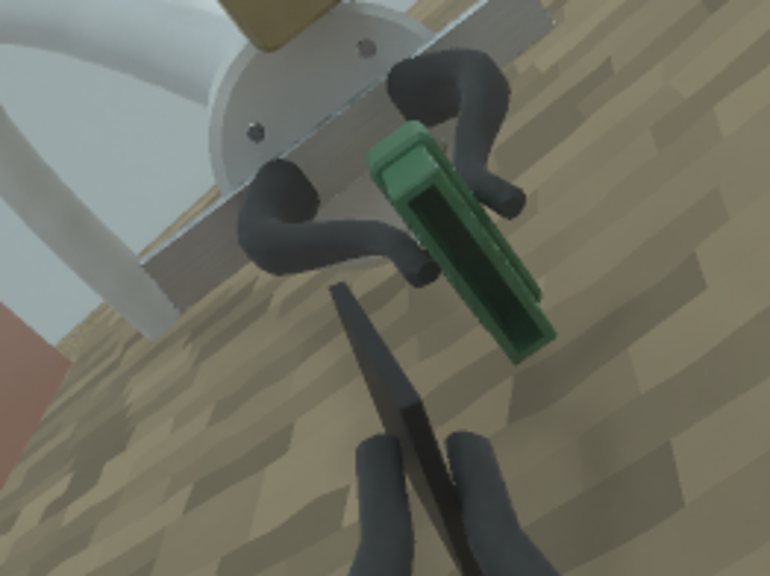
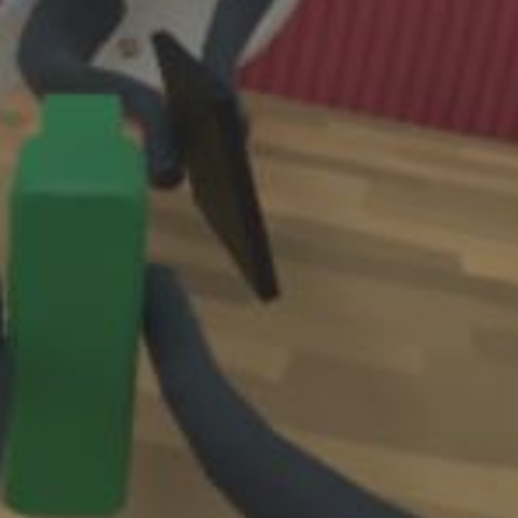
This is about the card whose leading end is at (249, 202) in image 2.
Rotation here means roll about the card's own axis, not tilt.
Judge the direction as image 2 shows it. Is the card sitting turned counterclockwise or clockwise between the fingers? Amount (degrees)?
clockwise, 20°
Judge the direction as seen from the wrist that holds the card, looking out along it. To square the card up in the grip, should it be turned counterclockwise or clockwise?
clockwise
